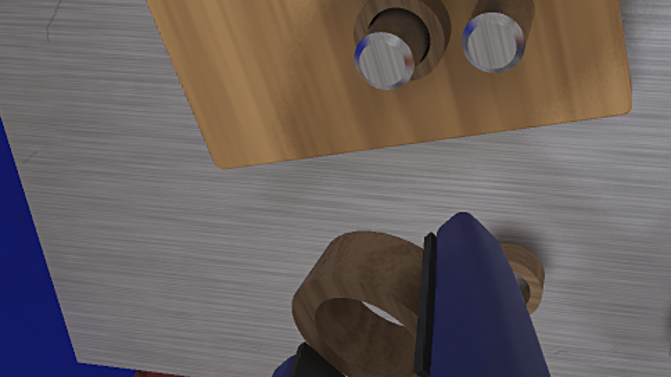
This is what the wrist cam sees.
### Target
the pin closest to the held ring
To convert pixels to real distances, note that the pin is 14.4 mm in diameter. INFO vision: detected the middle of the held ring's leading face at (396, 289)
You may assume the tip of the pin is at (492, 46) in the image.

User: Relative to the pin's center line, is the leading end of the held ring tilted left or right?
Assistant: right
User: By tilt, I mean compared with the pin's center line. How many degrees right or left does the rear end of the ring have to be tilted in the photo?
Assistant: 8° right.
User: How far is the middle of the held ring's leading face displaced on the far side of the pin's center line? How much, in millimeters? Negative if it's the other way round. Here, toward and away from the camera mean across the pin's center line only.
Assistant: 5.2
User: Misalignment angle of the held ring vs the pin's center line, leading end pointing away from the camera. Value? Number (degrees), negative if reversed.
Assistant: -14
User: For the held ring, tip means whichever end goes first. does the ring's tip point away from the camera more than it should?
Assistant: no
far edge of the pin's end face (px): (484, 67)
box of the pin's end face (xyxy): [468, 22, 516, 68]
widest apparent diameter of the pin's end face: 49 px
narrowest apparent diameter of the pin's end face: 45 px
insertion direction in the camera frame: [0.18, -0.49, 0.85]
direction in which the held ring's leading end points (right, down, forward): [0.38, -0.62, 0.69]
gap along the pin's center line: 82.2 mm
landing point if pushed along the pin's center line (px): (482, 65)
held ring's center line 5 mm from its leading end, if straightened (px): (387, 312)
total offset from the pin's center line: 5.2 mm
